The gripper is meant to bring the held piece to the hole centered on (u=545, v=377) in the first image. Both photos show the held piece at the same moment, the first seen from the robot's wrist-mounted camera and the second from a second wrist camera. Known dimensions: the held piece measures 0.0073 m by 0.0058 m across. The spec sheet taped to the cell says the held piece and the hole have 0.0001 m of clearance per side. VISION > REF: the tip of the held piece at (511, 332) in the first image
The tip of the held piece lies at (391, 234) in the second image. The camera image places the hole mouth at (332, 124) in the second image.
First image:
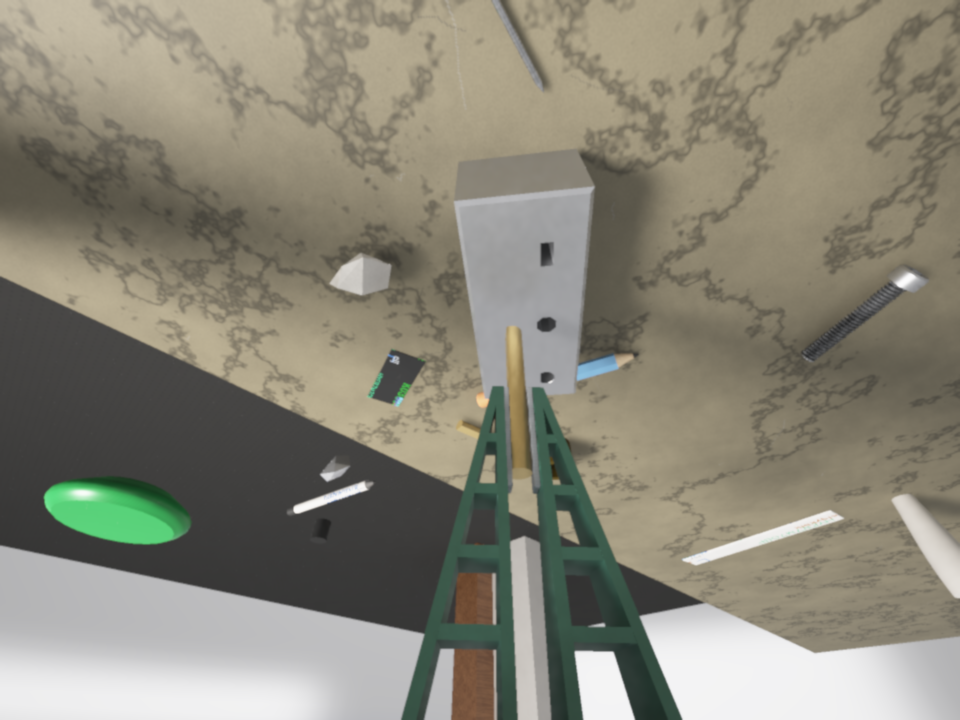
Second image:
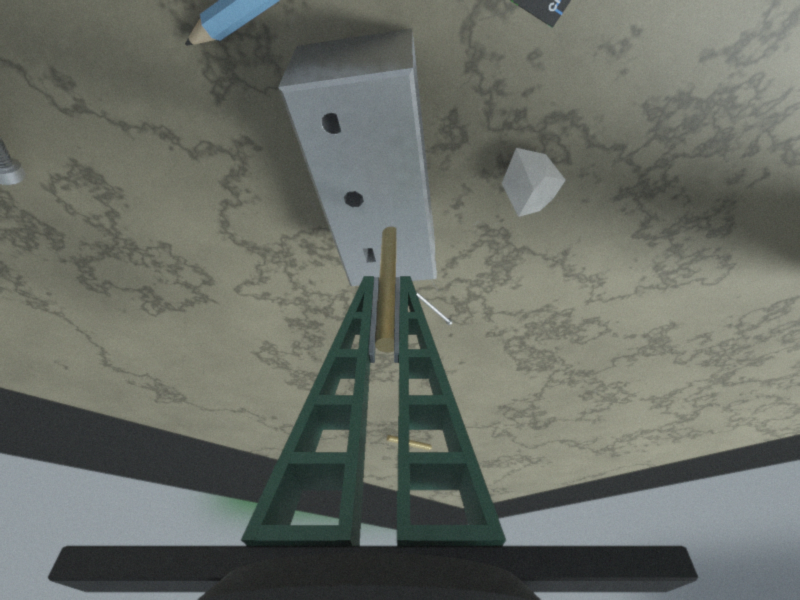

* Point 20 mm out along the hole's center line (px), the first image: (551, 413)
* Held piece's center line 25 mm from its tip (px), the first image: (514, 388)
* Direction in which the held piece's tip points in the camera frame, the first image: [0.01, -0.76, 0.65]
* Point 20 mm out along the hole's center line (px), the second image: (325, 156)
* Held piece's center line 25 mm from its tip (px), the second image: (389, 278)
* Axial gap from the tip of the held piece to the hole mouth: 13.1 mm
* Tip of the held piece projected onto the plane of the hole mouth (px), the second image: (392, 212)
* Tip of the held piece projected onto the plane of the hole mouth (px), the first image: (509, 310)
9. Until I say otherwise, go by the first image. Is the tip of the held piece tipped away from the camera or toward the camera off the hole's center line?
Toward
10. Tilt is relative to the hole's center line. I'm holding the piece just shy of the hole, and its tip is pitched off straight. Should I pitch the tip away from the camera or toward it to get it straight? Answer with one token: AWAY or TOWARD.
AWAY
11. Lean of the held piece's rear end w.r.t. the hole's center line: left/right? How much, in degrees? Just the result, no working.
1° left
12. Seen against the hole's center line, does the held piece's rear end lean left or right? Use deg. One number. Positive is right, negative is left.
-1
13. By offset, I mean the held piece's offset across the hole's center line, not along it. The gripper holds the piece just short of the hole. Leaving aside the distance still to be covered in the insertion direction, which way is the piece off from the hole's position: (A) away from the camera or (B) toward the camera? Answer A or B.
B
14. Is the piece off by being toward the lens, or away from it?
Toward the lens, 41.0 mm.
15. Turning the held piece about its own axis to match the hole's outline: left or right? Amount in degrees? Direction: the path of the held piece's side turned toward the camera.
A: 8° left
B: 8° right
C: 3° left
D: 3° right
A
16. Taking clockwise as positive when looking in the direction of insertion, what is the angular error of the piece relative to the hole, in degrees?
8°
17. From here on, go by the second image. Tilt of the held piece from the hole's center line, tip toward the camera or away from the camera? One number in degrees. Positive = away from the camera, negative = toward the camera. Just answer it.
4
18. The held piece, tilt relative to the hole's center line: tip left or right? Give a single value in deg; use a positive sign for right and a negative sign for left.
0
